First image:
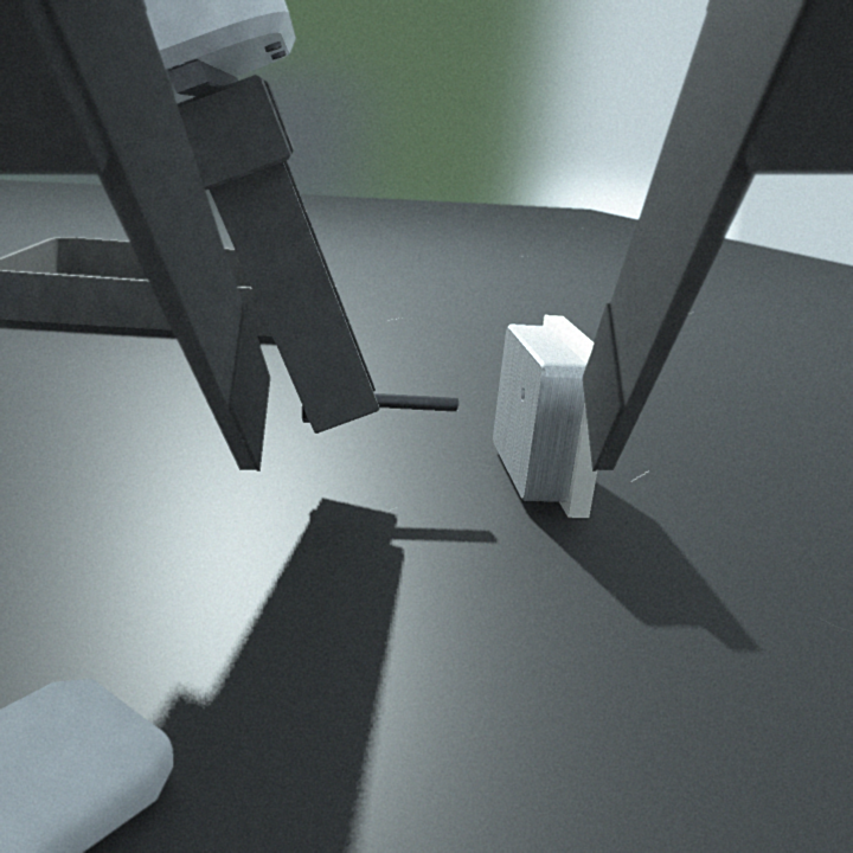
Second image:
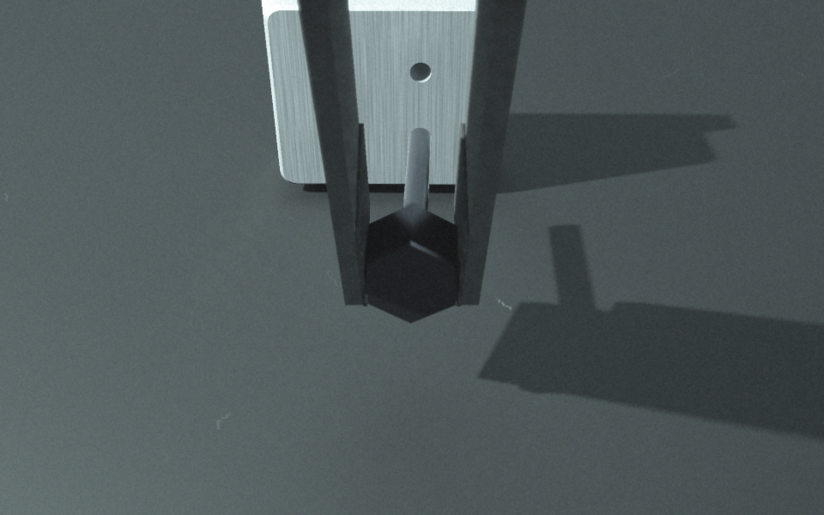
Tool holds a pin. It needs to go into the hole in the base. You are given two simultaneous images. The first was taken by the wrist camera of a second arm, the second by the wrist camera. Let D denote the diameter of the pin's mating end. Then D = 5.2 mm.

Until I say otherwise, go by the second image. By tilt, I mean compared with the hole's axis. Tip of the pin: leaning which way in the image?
Right
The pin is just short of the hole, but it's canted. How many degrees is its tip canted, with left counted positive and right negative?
-1.5°
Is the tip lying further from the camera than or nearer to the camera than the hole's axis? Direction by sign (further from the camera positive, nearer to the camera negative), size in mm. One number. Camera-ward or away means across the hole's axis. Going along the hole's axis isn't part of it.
+5.1
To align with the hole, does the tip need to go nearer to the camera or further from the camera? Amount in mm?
nearer, 5.1 mm
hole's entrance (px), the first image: (523, 394)
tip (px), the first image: (457, 404)
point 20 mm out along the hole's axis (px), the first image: (468, 391)
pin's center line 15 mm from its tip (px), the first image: (416, 402)
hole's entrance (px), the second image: (420, 72)
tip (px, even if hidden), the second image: (420, 136)
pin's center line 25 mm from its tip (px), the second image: (416, 195)
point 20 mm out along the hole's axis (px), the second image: (420, 110)
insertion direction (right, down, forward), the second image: [0.01, -0.61, 0.79]
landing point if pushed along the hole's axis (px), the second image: (420, 90)
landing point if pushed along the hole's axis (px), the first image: (521, 407)
